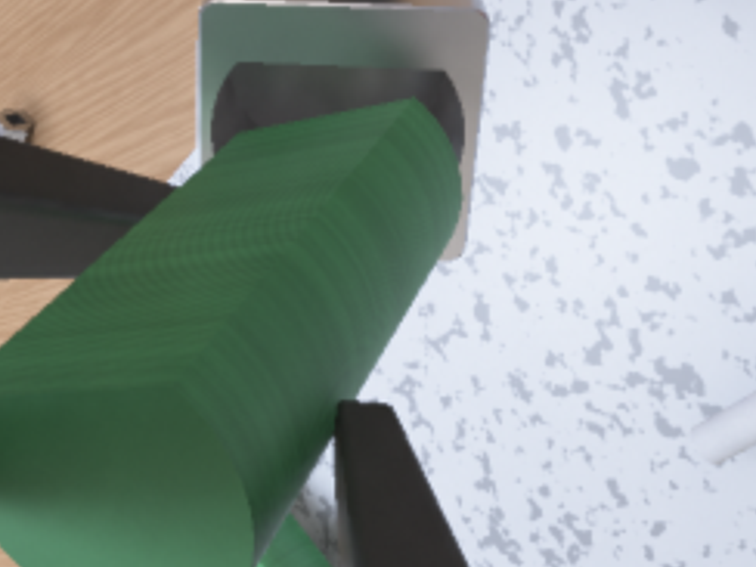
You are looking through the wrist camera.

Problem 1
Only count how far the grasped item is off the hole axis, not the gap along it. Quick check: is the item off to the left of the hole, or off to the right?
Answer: It's off to the right.
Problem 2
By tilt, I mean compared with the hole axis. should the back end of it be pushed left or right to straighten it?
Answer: right
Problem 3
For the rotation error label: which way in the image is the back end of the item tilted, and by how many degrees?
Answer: Left, 21°
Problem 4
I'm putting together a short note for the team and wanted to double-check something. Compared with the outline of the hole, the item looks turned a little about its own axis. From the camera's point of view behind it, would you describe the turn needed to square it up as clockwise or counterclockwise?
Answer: Clockwise
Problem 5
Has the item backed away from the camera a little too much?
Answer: Yes
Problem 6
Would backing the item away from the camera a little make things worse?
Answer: Yes
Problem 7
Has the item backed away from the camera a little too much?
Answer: Yes
